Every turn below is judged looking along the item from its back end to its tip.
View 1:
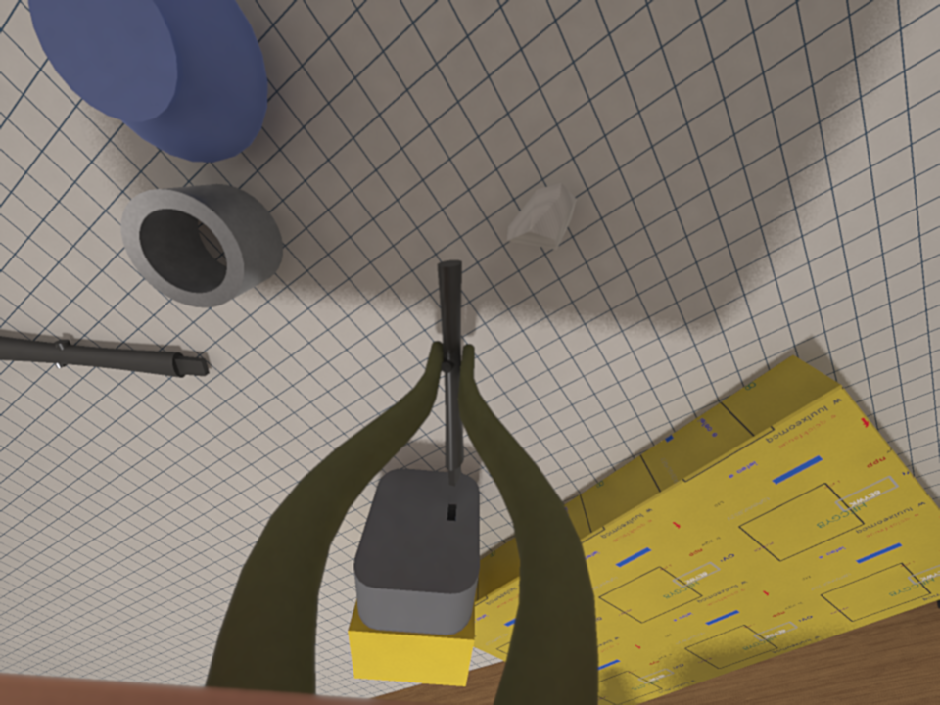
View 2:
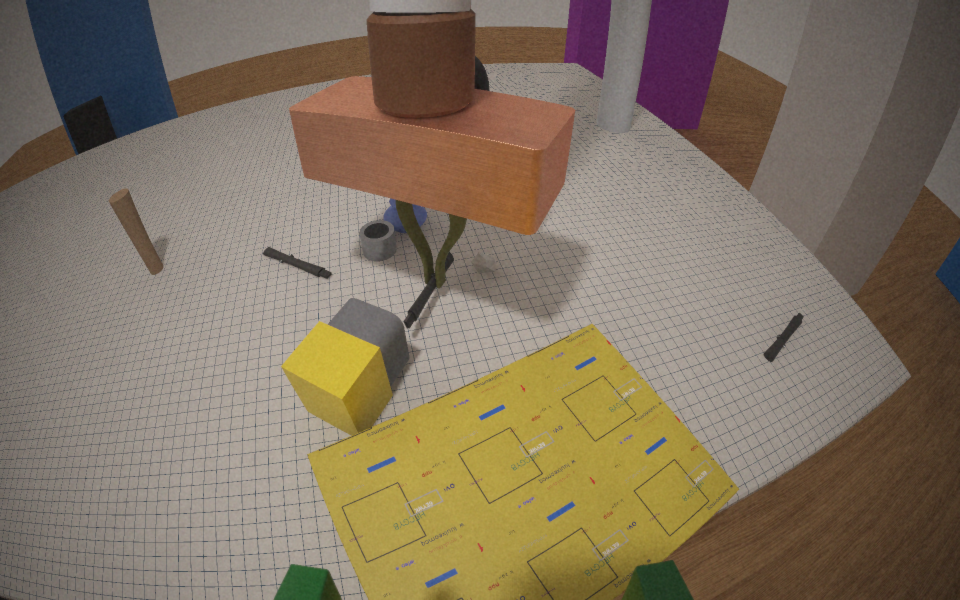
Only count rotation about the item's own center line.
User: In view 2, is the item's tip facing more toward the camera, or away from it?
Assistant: toward
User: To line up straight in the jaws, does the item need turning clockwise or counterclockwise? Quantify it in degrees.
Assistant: counterclockwise, 18°
